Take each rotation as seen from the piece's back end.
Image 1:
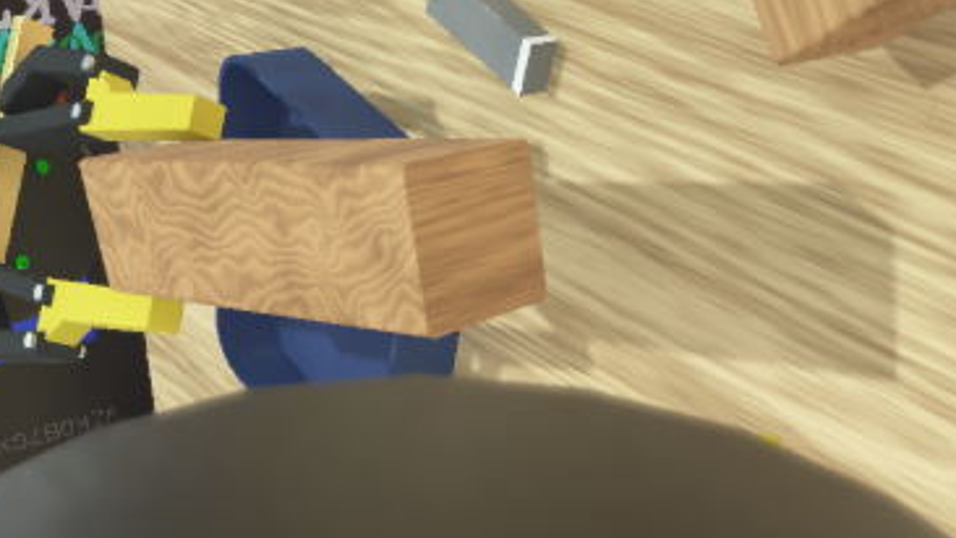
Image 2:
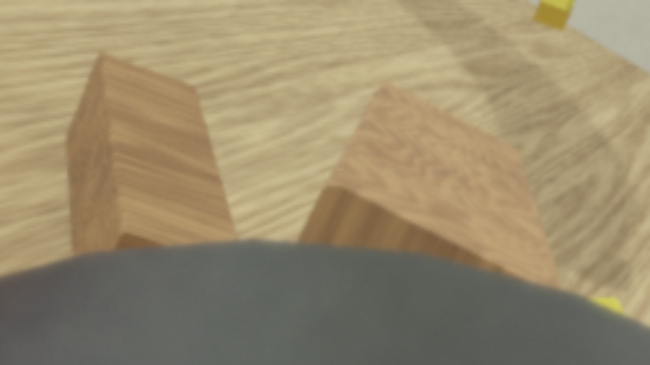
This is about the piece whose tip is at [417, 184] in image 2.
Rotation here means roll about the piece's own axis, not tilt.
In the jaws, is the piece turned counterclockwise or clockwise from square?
Clockwise

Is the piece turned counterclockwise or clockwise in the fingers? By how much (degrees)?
Clockwise, 27 deg
